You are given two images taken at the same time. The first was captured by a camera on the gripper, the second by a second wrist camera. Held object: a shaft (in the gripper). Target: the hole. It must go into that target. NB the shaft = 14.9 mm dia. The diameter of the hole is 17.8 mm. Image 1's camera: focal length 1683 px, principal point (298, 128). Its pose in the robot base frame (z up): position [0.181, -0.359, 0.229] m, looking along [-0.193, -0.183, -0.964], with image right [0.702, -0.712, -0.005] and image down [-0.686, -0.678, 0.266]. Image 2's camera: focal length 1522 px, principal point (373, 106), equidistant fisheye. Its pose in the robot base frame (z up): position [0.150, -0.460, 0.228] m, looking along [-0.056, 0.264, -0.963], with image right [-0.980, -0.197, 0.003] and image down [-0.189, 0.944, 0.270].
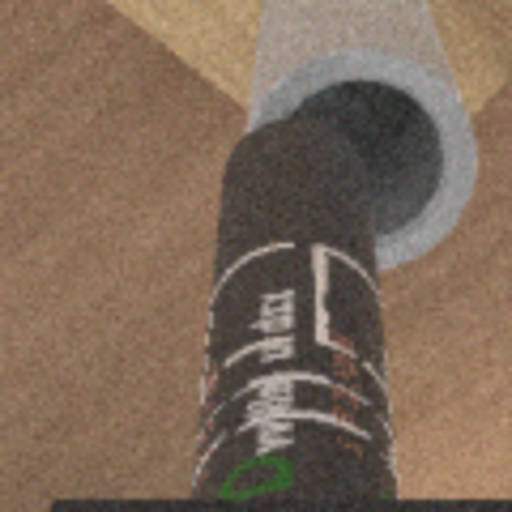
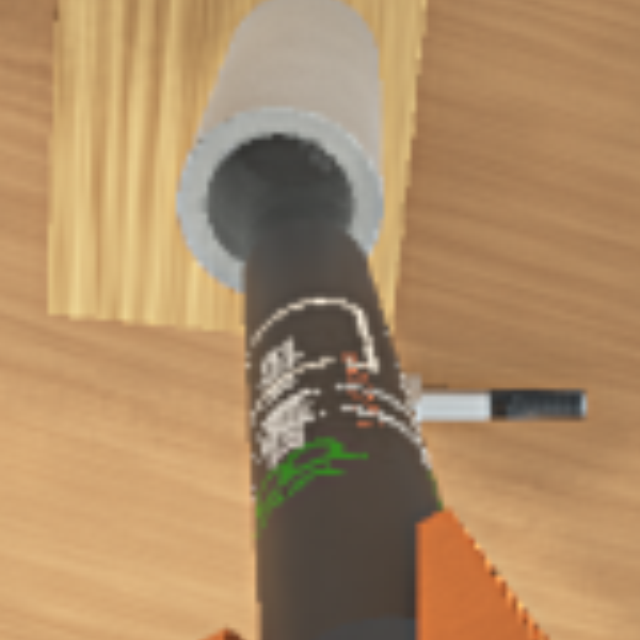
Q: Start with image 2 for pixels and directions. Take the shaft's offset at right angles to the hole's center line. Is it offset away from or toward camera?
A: Away
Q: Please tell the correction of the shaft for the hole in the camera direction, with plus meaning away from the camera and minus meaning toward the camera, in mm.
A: -5.2 mm
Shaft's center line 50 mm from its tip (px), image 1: (295, 461)
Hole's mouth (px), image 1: (360, 163)
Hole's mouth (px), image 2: (279, 207)
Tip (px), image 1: (295, 185)
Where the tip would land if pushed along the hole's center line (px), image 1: (296, 160)
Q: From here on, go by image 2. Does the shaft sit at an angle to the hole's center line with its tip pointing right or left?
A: Left
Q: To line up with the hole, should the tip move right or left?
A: Left
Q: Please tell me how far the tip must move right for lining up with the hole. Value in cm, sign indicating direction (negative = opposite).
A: -0.43
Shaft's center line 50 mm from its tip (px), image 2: (338, 465)
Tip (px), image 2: (306, 280)
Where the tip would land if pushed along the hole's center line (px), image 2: (309, 253)
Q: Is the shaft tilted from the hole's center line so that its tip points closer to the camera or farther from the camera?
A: Farther
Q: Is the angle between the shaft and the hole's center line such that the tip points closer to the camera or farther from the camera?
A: Farther
